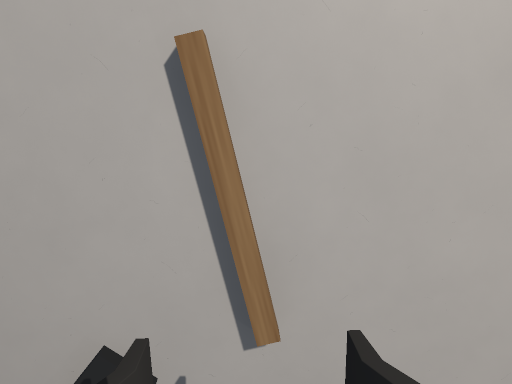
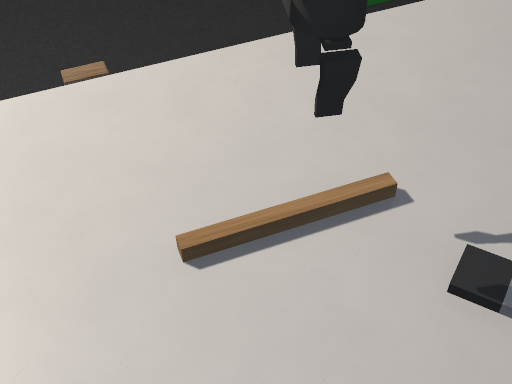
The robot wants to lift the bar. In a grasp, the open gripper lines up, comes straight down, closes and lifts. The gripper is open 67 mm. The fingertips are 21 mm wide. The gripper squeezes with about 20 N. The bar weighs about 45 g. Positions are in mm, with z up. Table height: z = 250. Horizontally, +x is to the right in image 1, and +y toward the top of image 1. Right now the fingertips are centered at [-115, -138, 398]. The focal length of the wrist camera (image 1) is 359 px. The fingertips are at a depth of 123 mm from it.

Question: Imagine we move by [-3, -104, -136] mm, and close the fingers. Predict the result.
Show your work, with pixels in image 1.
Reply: Open fingertips: [200, 360] and [286, 356]
Their height above the table: 12 mm
Way in: clear.
Between the pads: nothing. They close 4 mm to the side of it.
Answer: The fingers miss it, and close on air.
